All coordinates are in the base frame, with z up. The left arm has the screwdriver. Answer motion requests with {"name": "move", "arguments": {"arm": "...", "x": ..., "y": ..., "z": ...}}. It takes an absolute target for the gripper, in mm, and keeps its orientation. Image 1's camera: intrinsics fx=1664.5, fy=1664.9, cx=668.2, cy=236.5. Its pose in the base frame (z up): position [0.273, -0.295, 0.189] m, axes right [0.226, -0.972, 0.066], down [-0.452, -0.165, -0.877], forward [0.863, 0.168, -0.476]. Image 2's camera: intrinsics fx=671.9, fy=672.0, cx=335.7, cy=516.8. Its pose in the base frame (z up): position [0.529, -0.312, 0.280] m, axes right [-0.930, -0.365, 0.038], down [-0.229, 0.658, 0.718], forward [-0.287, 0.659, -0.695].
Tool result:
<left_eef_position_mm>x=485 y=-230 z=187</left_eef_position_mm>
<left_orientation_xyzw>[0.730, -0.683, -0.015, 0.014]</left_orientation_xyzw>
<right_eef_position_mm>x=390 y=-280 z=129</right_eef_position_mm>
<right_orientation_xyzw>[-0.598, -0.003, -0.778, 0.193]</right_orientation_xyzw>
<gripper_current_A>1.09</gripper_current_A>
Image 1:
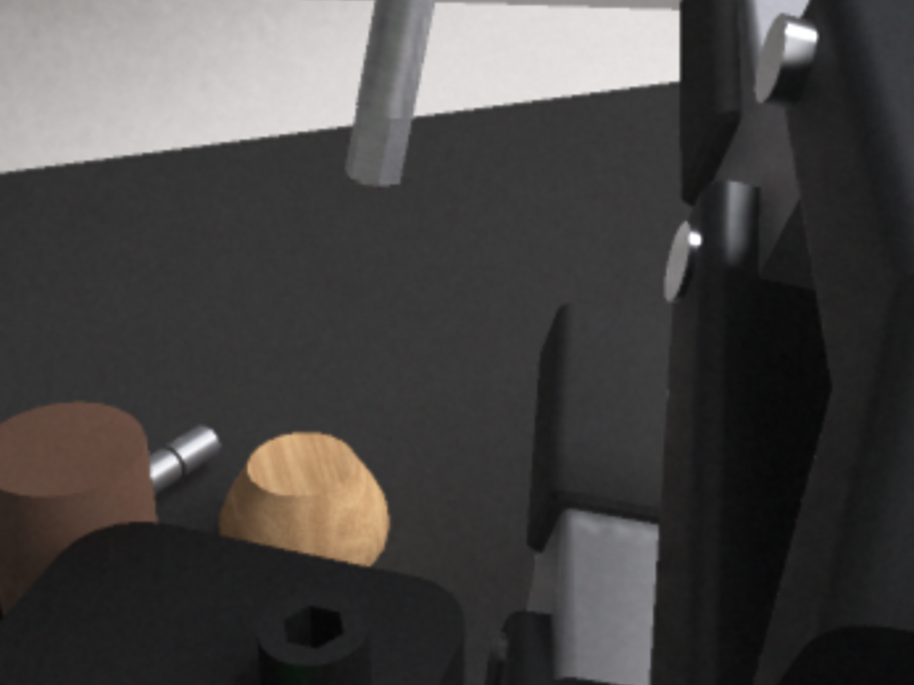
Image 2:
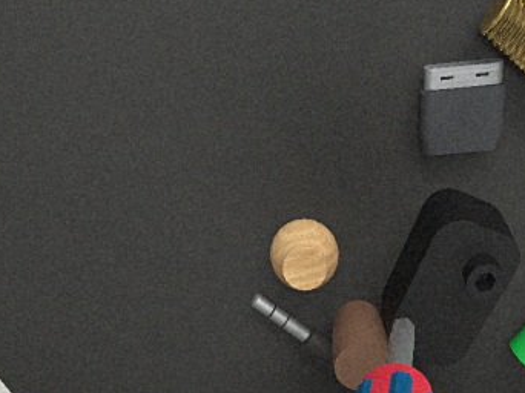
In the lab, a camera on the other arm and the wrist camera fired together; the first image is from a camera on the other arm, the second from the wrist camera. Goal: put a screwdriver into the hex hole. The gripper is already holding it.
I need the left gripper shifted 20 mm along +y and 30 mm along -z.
{"name": "move", "arguments": {"arm": "left", "x": 485, "y": -210, "z": 157}}
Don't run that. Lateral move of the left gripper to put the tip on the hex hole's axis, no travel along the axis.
{"name": "move", "arguments": {"arm": "left", "x": 448, "y": -236, "z": 187}}
